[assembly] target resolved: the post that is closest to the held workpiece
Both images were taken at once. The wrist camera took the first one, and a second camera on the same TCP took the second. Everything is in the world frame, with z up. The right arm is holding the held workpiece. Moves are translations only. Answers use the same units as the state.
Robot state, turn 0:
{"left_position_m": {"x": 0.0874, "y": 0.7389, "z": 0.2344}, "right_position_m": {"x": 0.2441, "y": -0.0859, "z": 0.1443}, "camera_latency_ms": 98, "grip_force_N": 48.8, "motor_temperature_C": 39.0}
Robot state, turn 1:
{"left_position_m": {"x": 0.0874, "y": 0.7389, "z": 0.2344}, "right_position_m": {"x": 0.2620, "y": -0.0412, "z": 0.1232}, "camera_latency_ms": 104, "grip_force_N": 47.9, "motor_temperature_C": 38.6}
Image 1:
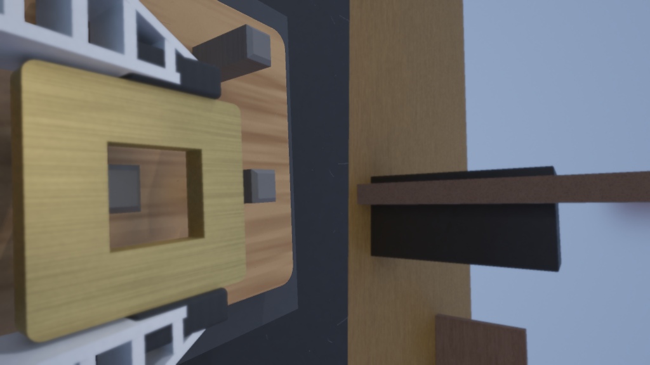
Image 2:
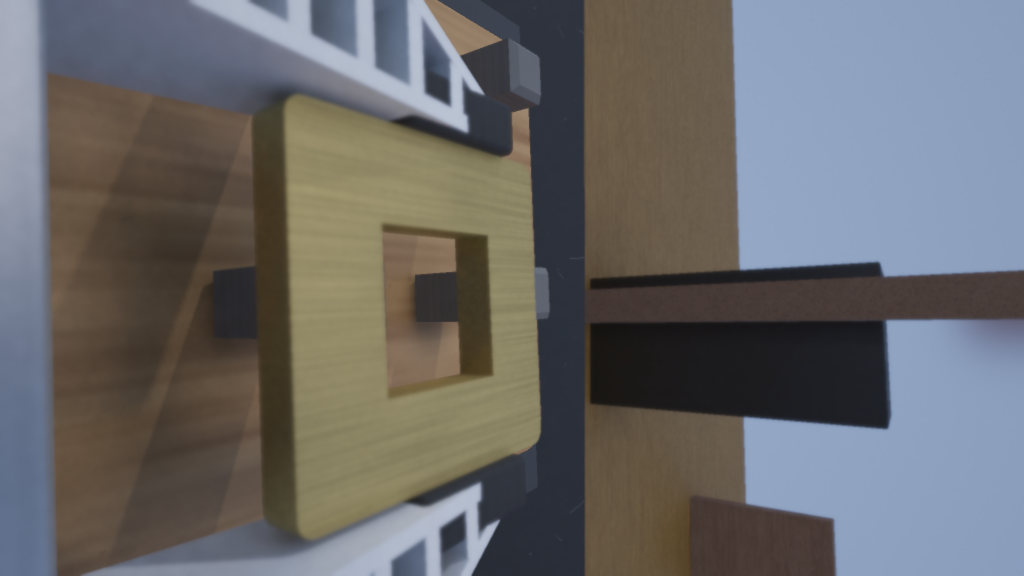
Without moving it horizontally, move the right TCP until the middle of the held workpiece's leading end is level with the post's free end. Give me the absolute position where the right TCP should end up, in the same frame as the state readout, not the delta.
{"x": 0.2620, "y": -0.0412, "z": 0.1165}
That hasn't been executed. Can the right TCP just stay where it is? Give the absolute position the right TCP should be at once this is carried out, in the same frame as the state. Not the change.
{"x": 0.2620, "y": -0.0412, "z": 0.1232}
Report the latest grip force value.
47.9 N
